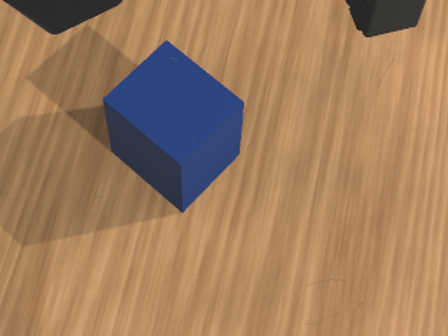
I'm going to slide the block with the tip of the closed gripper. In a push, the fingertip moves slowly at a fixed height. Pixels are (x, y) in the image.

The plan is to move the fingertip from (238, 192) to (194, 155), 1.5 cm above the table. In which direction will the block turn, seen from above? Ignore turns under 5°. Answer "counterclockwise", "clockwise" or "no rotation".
no rotation
